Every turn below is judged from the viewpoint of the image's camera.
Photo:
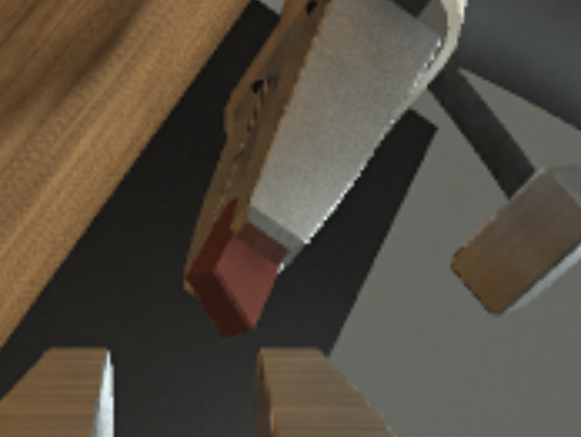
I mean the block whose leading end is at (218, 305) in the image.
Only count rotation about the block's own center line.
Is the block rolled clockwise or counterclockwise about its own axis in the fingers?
Clockwise
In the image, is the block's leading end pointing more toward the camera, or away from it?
Toward
